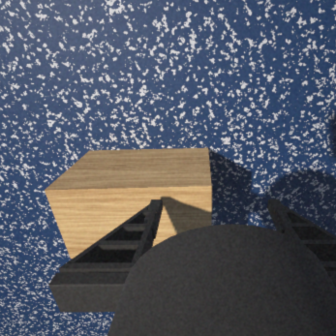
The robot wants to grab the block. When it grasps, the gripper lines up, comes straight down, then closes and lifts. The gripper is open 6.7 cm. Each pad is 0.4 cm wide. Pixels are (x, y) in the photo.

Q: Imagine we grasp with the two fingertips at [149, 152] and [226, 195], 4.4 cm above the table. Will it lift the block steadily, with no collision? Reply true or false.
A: false
